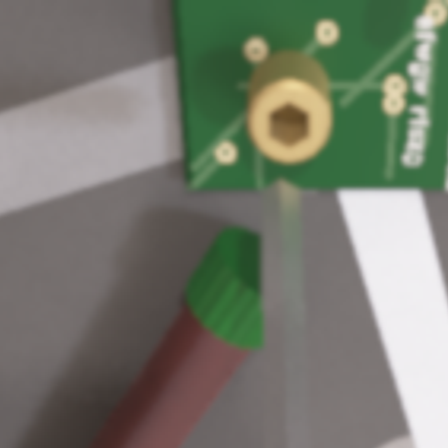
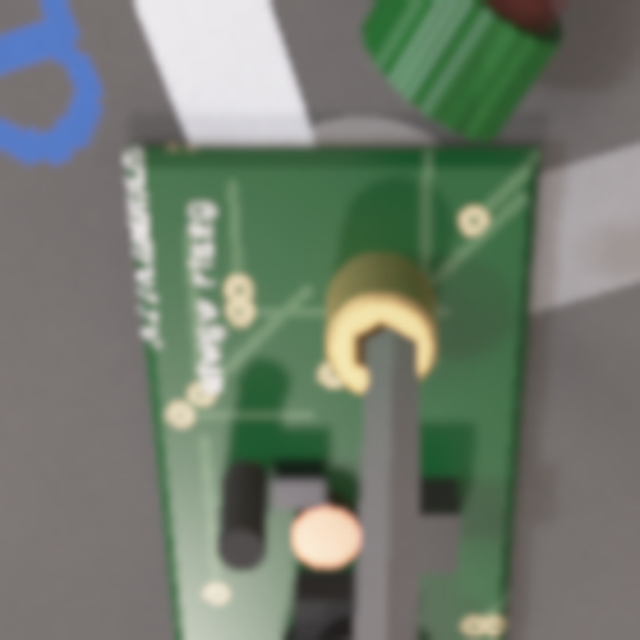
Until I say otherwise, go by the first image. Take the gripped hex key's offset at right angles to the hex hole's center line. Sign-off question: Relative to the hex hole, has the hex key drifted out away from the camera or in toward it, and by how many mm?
Out away from the camera, 3 mm
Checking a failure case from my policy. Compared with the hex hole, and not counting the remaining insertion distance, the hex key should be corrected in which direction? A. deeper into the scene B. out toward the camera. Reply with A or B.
B
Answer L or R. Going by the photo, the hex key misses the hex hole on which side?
L
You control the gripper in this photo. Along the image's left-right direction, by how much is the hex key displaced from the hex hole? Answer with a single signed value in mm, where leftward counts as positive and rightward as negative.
+1 mm
